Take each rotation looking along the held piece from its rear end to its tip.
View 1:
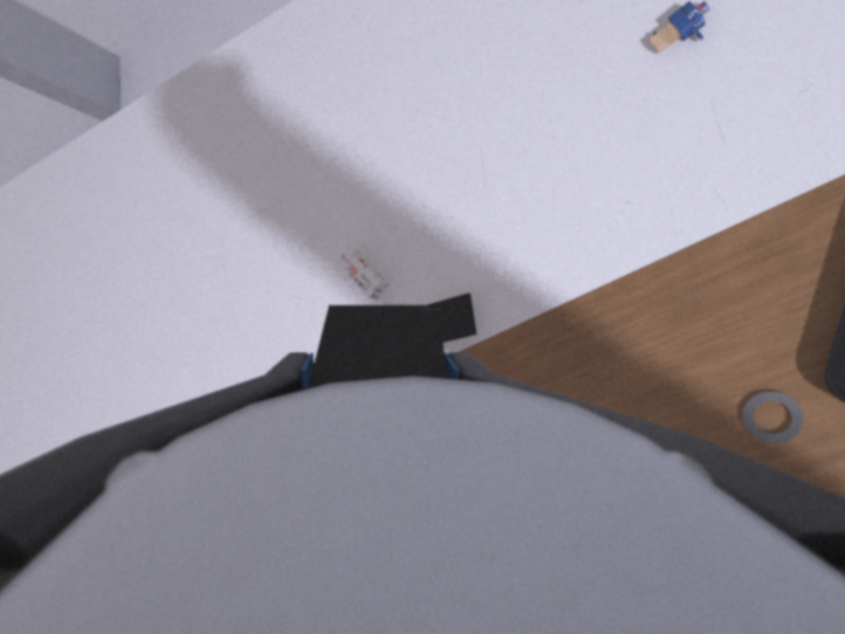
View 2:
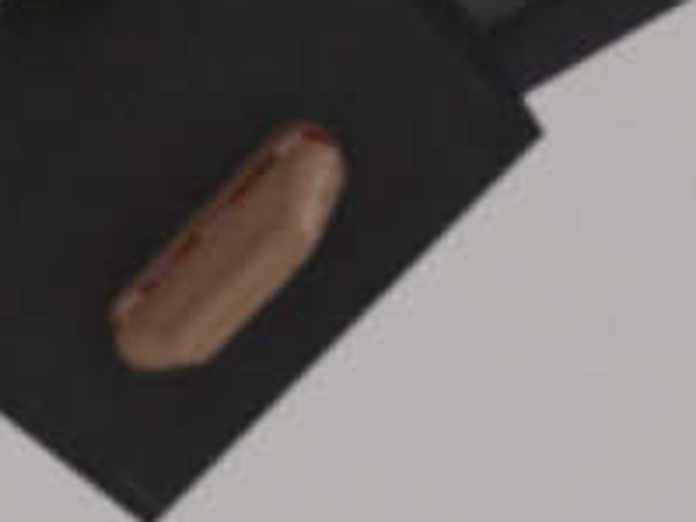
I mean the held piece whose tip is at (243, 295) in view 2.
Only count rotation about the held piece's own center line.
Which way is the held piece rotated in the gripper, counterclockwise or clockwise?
Clockwise
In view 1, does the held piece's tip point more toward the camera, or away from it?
Away
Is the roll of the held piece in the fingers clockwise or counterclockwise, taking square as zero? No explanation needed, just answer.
Clockwise
